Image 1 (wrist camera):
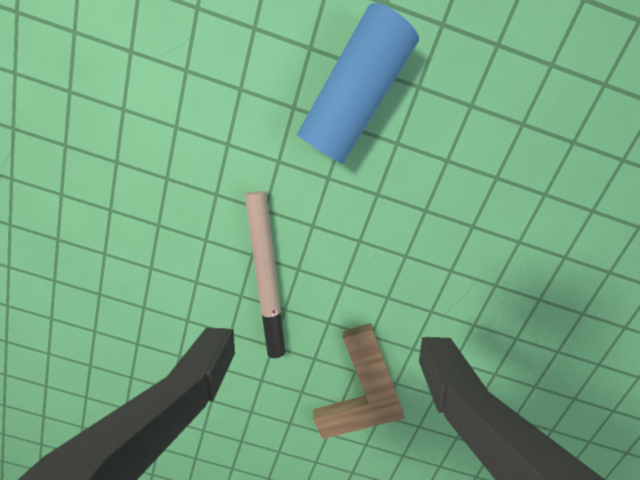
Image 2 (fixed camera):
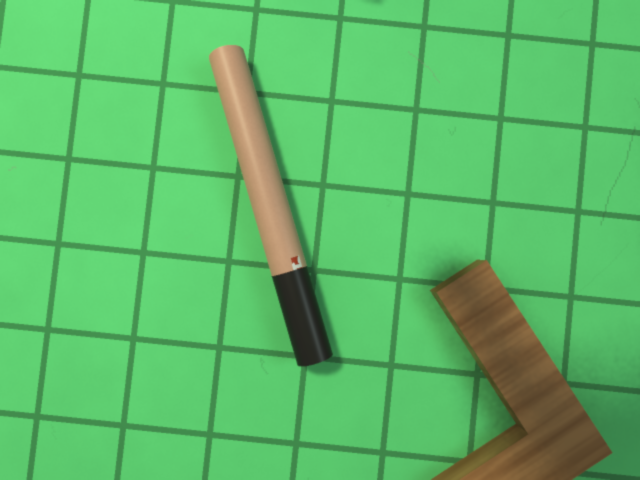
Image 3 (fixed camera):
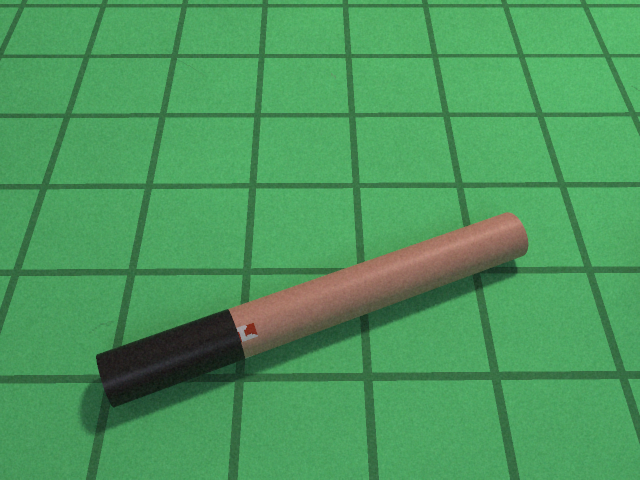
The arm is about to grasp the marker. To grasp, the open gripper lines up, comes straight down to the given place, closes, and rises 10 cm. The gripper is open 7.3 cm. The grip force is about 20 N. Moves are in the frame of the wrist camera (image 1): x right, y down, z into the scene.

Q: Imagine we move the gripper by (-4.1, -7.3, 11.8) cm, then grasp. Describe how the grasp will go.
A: It's held firmly, and lifts cleanly.

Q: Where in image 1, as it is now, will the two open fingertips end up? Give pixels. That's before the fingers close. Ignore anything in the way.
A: (221, 196) and (317, 199)

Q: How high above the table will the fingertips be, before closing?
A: 0.5 cm
